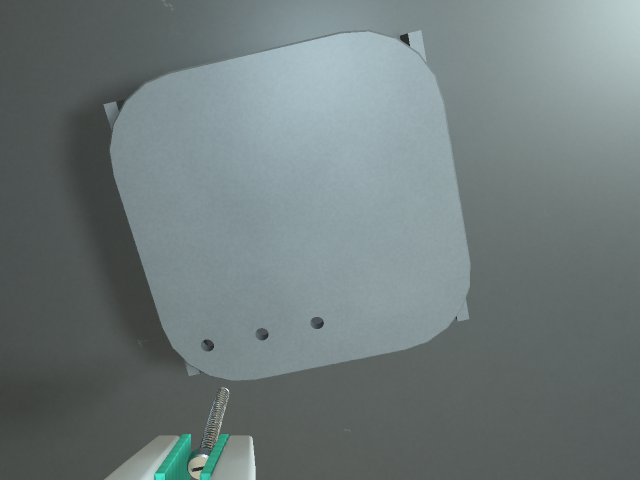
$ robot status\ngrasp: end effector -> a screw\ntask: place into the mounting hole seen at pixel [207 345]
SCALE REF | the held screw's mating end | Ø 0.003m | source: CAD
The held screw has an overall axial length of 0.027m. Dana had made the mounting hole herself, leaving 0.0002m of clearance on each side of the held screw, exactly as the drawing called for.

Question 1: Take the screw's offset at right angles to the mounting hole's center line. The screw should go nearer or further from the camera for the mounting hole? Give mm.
Nearer, 2 mm.
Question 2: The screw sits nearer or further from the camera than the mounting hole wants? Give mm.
Further, 2 mm.
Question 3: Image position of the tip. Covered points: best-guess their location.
(223, 392)
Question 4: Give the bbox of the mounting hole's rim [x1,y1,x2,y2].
[200, 339, 214, 351]
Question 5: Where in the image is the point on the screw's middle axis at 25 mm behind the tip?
(203, 461)
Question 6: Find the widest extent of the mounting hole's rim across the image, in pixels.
13 px
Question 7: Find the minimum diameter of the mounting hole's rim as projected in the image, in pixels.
12 px
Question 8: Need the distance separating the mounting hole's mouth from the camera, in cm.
15.9 cm
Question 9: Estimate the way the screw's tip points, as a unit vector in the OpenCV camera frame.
[0.00, -0.28, 0.96]
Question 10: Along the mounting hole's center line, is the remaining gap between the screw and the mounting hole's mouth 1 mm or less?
no
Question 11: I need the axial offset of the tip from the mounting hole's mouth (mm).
16 mm
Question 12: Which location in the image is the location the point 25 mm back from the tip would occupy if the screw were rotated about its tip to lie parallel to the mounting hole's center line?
(203, 461)
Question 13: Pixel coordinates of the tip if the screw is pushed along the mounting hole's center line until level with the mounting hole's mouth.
(232, 359)
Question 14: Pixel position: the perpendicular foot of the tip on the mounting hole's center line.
(195, 377)
